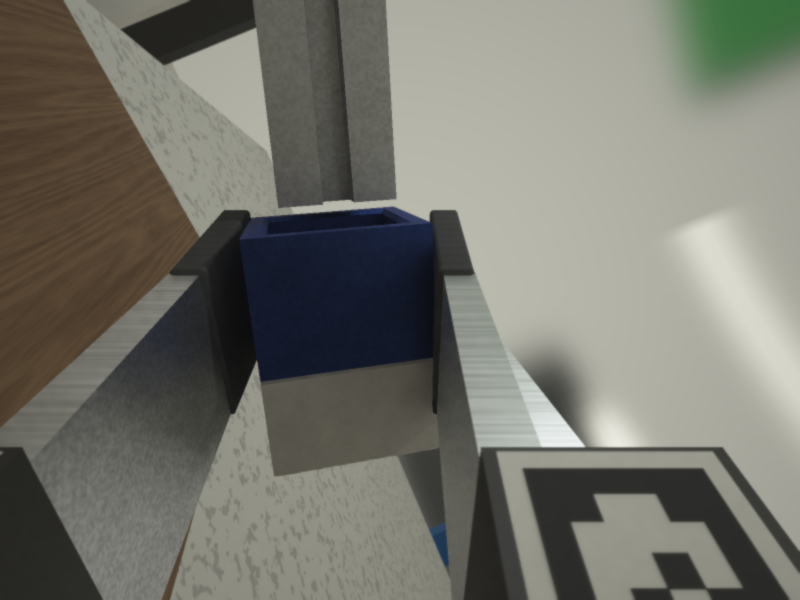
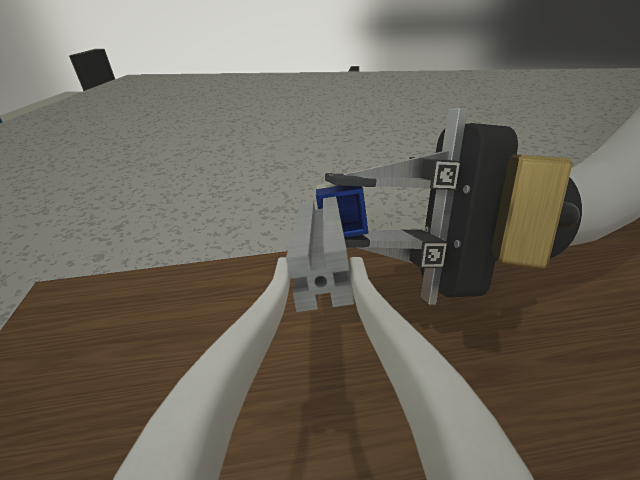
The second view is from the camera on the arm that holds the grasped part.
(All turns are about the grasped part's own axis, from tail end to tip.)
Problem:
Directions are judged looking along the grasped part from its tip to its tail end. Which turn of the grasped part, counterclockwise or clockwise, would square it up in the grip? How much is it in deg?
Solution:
Counterclockwise, 9 degrees
